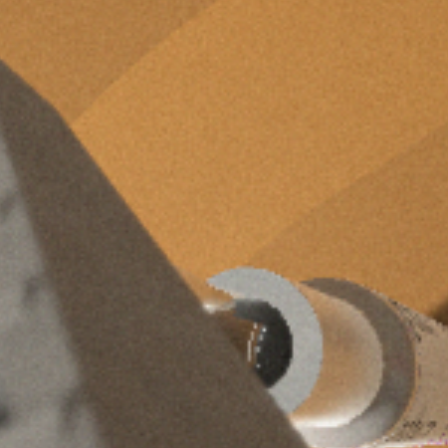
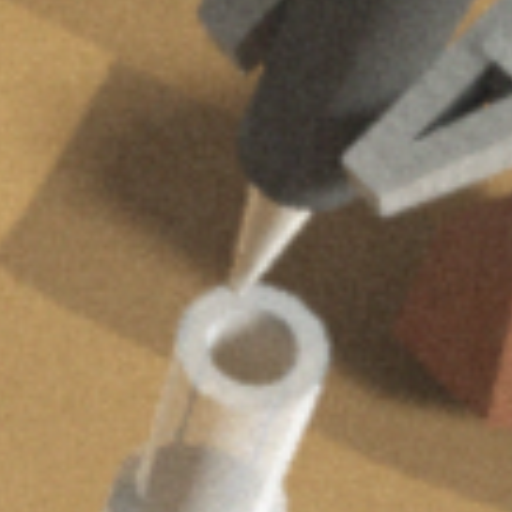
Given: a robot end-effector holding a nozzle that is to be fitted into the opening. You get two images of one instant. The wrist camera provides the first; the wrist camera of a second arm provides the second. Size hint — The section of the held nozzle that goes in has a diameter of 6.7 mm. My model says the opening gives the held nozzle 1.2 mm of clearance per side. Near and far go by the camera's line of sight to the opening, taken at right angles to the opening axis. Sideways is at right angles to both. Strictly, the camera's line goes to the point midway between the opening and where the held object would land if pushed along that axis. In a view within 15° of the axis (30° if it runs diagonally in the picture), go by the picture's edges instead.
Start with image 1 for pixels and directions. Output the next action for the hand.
Swing the nozzle's back end 12° towards the camera, pivoting on its tip. Shift the nozzle 0.34 cm down in the image. Then guide it straight in.

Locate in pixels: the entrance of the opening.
(246, 344)

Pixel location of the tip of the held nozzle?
(228, 301)

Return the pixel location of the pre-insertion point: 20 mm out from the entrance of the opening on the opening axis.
(177, 330)

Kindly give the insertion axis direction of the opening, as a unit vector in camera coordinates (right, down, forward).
[0.43, 0.31, 0.85]

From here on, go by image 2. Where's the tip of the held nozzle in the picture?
(235, 290)

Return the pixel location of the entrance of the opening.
(253, 346)

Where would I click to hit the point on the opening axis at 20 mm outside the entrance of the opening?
(294, 228)

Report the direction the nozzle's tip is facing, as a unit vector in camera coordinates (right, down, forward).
[0.00, 0.24, 0.97]

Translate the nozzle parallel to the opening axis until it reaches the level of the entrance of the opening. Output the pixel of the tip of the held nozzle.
(218, 345)

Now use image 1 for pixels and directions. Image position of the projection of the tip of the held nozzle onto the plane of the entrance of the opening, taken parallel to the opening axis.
(258, 310)
